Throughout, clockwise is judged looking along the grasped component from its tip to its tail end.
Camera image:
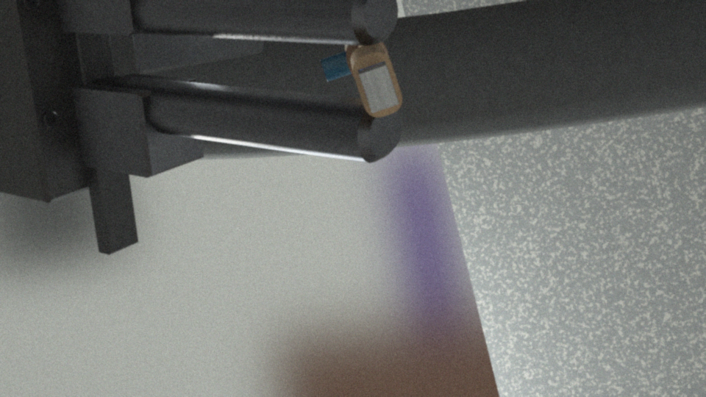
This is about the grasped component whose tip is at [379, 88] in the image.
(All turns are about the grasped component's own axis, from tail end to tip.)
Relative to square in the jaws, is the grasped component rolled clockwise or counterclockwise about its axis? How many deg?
16 degrees counterclockwise
